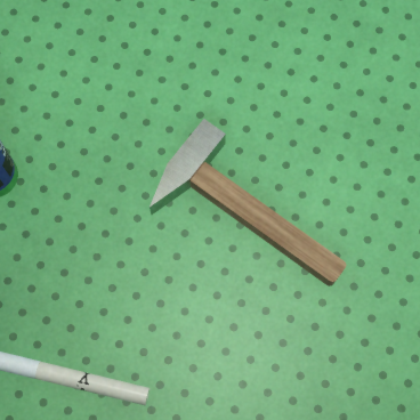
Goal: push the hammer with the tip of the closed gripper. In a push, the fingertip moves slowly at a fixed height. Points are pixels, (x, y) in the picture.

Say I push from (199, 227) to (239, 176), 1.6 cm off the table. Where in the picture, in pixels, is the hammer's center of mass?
(196, 169)

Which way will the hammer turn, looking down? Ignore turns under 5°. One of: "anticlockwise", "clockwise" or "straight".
anticlockwise
